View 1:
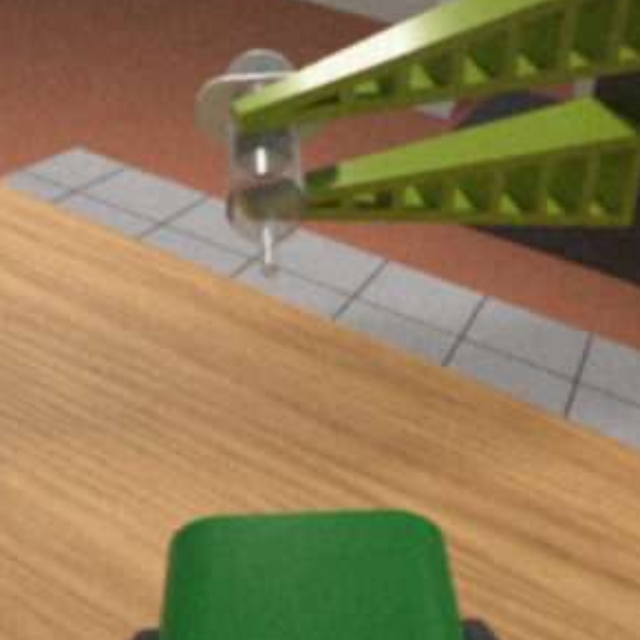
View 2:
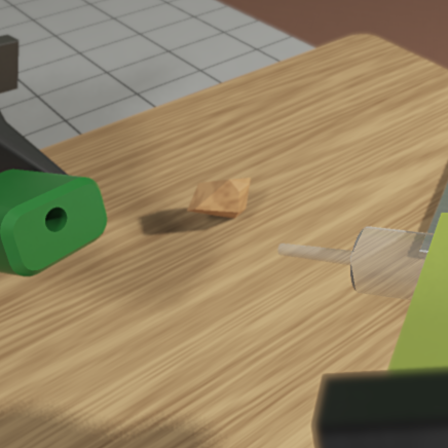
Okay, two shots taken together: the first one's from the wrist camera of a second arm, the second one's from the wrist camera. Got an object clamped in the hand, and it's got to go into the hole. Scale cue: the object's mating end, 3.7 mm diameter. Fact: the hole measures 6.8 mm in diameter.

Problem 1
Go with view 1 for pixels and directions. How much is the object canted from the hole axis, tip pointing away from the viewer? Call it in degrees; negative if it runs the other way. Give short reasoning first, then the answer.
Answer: Tip at (269, 271)
50 mm back along its center line: (263, 151)
If it were straight, that would be at (268, 149)
The difference has a component of 1.6 px away from the viewer
At about 4.11 px/mm, that's 1.6 / 4.11 = 0.4 mm
Its rear end leans asin(0.4 / 50) = 0° that way
Answer: 0
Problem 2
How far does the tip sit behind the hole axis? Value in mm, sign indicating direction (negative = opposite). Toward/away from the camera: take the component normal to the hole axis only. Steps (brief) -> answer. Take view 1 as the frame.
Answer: View 1: tip at (269, 271), hole at (319, 542)
View 2: tip at (280, 249), hole at (56, 219)
Let g be the gap along the axis, d the offset away from view 1's camera, and s the offset to the right in view 1
s ≈ -6.0 mm
In view 1 it looks 47.5 mm out along the axis: 0.77 g - 0.64 d - 0.02 s = 47.5
In view 2 it looks 48.9 mm out along the axis: 0.67 g + 0.4 d - 0.62 s = 48.9
Solving: g = 65.0 mm, d = 4.1 mm
Answer: 4.1
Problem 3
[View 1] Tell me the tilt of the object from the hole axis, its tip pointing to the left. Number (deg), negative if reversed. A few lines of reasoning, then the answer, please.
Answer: Tip at (269, 271)
50 mm back along its center line: (263, 151)
If it were straight, that would be at (268, 149)
The difference has a component of 5.2 px to the left
At about 4.46 px/mm, that's 5.2 / 4.46 = 1.2 mm
Its rear end leans asin(1.2 / 50) = 1° that way, so its tip points to the right
Answer: -1
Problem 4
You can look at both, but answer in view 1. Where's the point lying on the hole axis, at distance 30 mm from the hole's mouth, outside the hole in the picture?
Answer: (309, 378)
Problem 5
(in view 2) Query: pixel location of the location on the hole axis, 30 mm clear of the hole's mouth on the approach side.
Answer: (147, 231)
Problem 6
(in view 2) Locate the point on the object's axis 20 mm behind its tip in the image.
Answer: (353, 258)
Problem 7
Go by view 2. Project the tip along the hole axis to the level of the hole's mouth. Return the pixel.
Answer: (78, 222)
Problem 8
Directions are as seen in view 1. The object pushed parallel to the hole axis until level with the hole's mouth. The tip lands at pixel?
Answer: (269, 564)
